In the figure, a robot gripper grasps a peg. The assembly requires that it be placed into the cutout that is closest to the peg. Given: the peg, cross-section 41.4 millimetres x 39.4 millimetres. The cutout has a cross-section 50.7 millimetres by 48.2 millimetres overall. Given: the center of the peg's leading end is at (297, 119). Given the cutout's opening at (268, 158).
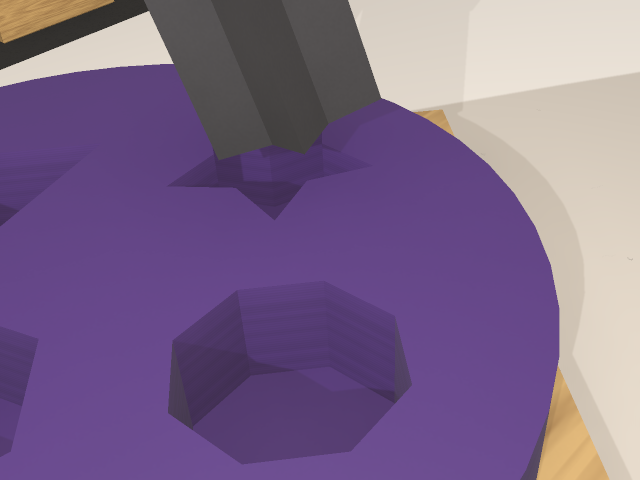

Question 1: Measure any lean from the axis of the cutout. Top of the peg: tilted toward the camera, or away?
Away
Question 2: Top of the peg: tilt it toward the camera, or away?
Toward
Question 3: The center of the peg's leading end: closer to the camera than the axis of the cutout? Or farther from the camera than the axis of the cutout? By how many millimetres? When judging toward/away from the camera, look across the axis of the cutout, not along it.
0 mm
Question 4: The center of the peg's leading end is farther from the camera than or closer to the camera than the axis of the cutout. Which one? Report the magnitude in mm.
0 mm
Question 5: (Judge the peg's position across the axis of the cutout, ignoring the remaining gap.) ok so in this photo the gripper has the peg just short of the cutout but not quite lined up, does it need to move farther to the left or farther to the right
farther to the left
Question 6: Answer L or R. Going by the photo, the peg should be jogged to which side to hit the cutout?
L
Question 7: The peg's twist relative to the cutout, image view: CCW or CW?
CCW
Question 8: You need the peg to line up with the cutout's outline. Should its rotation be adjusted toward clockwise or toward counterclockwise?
It should be adjusted toward clockwise.
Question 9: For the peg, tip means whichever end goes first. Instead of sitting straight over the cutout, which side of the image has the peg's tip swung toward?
Right
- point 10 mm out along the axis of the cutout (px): (265, 123)
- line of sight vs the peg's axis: 70°
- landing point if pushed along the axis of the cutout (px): (300, 154)
